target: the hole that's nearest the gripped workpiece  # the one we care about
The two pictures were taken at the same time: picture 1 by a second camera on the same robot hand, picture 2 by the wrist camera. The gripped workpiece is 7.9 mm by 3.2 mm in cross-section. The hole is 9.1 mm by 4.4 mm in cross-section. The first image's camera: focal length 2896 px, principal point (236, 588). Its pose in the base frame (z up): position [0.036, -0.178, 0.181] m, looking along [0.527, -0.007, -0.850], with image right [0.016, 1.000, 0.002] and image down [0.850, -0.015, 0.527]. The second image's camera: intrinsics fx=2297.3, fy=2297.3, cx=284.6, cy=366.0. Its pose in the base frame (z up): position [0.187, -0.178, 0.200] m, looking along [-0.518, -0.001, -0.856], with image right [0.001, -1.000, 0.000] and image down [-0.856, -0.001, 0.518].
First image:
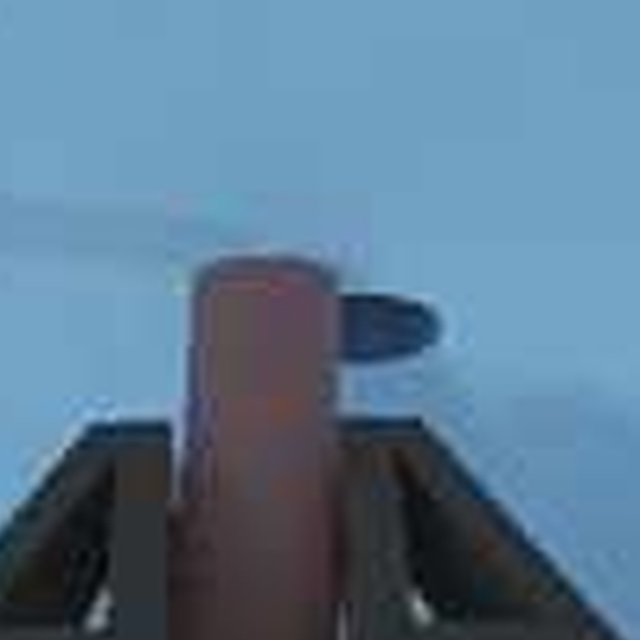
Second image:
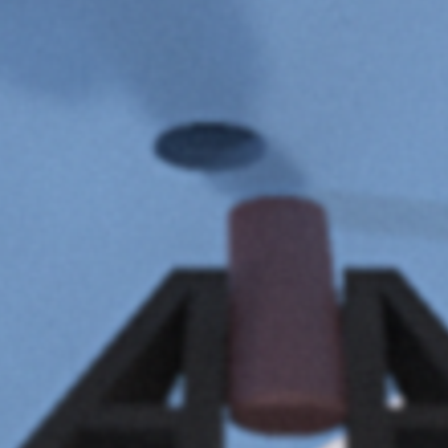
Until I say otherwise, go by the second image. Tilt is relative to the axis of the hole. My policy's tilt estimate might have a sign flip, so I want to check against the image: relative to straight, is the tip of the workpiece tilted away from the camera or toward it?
The tip is tilted away from the camera.

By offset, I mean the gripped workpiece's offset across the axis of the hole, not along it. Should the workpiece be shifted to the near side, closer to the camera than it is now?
Yes
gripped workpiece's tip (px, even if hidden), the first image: (265, 274)
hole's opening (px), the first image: (360, 329)
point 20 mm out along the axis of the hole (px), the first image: (376, 511)
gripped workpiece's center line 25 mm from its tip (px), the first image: (258, 569)
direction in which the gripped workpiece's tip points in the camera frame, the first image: [0.02, -0.64, 0.77]
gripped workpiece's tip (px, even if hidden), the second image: (277, 212)
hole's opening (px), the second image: (209, 147)
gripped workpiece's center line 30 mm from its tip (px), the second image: (287, 361)
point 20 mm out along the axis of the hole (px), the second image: (202, 270)
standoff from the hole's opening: 2.3 mm
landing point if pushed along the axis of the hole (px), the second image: (277, 199)
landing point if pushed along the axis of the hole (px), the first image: (264, 256)

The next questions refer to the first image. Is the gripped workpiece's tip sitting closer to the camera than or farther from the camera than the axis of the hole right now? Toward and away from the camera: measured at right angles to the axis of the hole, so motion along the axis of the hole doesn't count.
closer

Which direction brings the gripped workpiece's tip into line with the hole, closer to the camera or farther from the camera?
farther
